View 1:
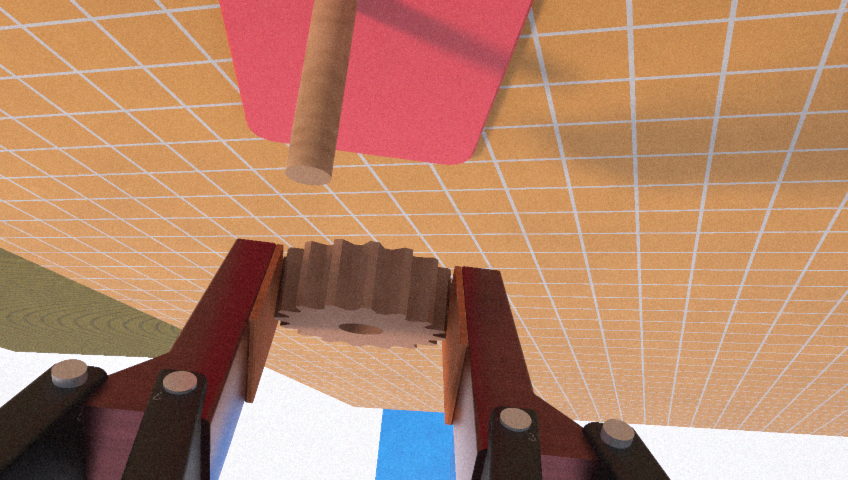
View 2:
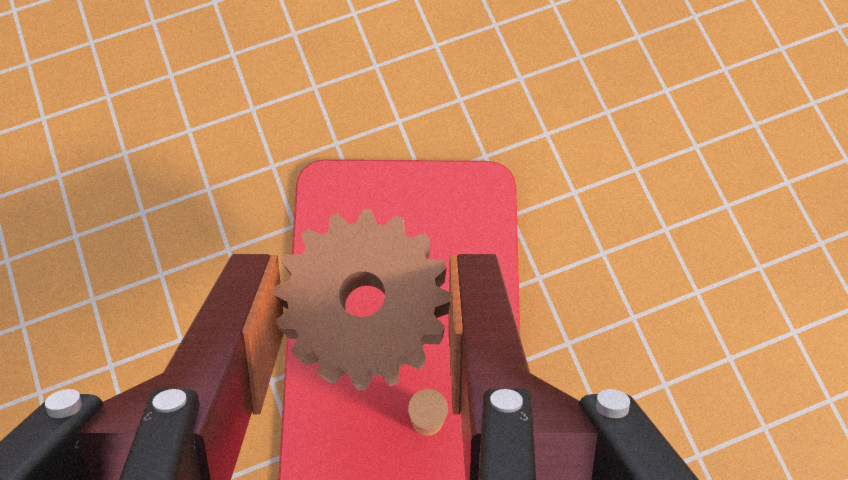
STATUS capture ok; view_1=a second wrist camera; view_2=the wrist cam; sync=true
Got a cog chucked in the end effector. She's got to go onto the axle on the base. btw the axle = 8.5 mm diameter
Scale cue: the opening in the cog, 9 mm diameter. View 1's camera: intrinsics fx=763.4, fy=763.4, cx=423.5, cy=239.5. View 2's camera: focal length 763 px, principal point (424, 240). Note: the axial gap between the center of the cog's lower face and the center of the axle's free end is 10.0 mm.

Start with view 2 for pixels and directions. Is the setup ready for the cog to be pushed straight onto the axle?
Not yet. Shift the cog 13.0 mm right and 20.4 mm toward the bottom of the picture. Then guide it straight on.
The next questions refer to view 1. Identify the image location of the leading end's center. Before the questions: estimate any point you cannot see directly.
(368, 268)
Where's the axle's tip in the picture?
(308, 175)
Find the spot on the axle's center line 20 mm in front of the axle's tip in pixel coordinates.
(291, 279)
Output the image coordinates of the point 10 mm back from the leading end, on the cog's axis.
(362, 316)
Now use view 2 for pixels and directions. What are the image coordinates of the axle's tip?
(428, 408)
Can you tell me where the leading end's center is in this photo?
(366, 306)
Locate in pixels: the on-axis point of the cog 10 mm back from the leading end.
(363, 296)
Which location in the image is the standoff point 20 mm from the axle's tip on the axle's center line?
(428, 401)
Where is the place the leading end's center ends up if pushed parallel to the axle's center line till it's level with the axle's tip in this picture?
(369, 315)
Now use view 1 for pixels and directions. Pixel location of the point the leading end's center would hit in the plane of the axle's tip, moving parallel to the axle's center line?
(374, 223)
